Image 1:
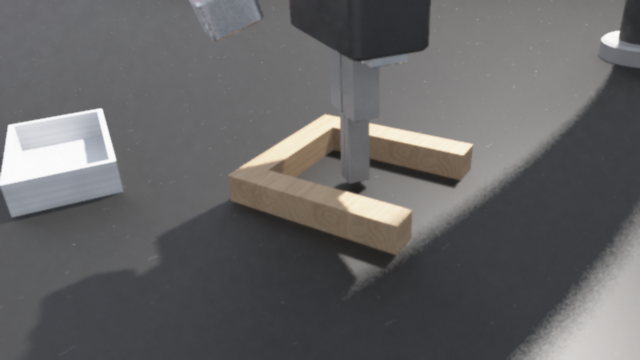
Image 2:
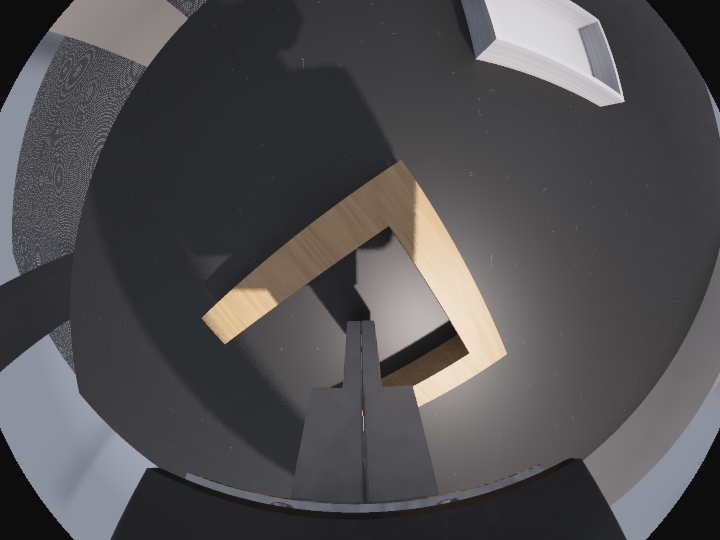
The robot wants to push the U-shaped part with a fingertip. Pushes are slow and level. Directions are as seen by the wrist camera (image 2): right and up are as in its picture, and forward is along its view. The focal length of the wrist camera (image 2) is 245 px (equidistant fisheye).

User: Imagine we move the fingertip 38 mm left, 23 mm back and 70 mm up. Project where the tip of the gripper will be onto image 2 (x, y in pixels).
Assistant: (283, 197)

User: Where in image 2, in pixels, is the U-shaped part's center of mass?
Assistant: (381, 323)

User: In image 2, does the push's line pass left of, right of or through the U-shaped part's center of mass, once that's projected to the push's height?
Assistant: Left of it

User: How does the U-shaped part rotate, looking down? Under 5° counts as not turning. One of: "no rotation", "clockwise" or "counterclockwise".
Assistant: clockwise

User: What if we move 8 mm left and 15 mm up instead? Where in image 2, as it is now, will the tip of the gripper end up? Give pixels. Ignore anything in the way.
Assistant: (346, 307)

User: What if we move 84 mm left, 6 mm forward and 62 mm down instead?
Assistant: (242, 407)

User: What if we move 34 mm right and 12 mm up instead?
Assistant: (420, 311)
